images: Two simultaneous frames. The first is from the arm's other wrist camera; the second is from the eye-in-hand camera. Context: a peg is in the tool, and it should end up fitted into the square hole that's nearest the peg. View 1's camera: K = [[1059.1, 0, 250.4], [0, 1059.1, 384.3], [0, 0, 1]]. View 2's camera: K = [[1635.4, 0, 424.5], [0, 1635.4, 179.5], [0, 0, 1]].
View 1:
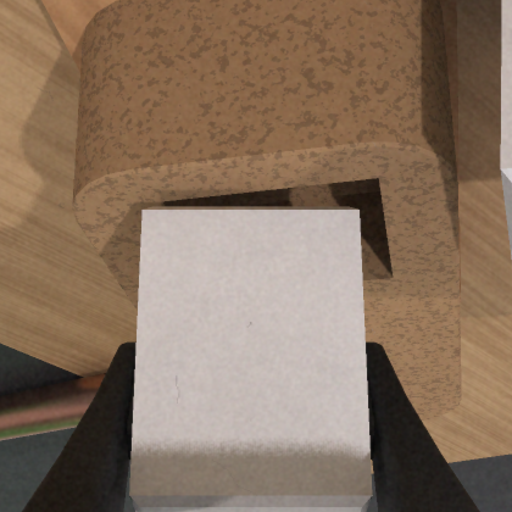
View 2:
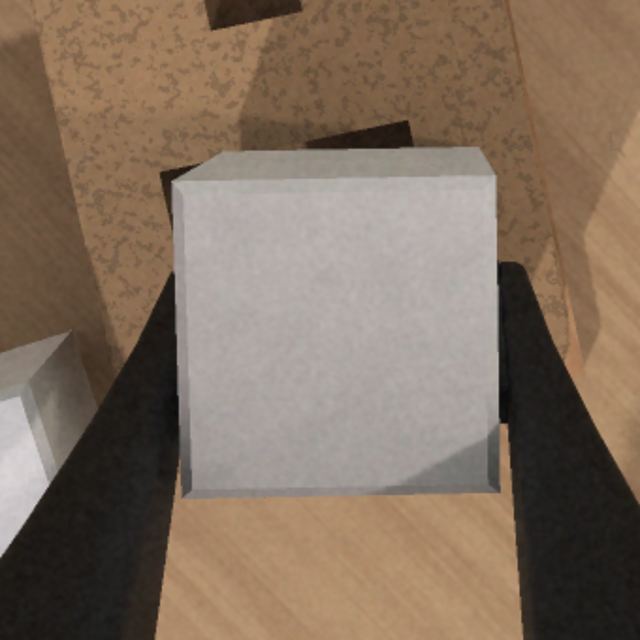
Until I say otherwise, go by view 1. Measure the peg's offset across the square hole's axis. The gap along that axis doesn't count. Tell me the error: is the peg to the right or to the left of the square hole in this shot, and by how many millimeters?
To the left, 5.4 millimeters
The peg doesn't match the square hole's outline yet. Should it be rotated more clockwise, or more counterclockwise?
It should be rotated more counterclockwise.
